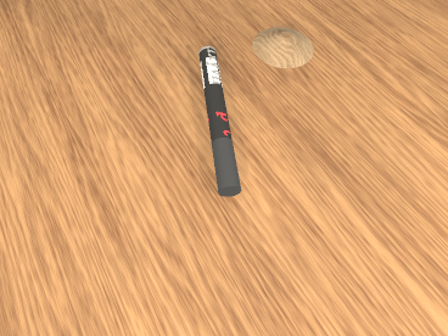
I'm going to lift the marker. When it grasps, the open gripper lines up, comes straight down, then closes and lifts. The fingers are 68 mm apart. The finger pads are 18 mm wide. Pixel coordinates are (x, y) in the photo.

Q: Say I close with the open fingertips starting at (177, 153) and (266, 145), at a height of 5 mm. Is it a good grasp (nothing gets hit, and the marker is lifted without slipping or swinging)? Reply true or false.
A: true
